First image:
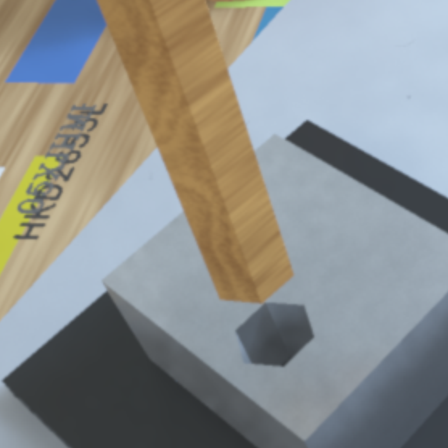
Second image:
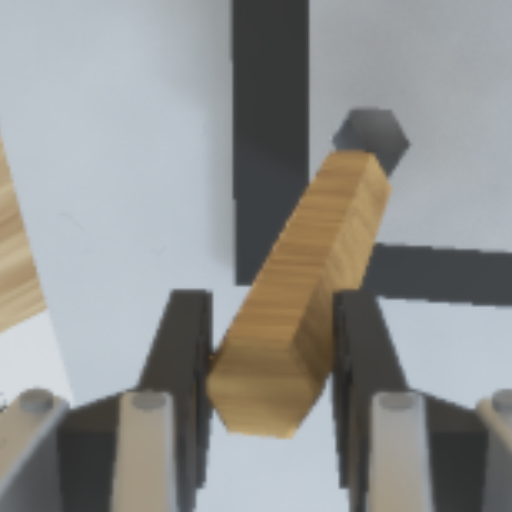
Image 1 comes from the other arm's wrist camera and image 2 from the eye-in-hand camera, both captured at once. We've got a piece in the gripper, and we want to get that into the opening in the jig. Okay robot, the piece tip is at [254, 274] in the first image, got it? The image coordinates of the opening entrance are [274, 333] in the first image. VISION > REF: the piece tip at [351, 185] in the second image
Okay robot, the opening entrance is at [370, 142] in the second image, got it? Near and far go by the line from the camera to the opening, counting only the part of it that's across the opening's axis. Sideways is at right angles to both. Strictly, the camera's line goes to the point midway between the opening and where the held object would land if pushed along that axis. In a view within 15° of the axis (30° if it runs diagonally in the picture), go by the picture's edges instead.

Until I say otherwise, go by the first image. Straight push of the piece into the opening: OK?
Not yet. Tilt the piece's back end 3° left, pivoting on its tip. Shift the piece 1.3 mm left and 3.2 mm to the far side. Then slide it straight in.
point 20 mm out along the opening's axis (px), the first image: [253, 286]
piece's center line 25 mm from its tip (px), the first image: [227, 200]
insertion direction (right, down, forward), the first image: [0.15, 0.67, 0.73]
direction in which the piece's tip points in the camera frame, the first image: [0.11, 0.70, 0.70]
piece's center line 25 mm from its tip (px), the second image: [336, 217]
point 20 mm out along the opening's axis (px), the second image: [357, 163]
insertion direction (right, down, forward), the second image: [0.25, -0.20, 0.95]
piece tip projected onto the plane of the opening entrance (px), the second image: [369, 155]
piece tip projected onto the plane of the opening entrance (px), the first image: [283, 340]
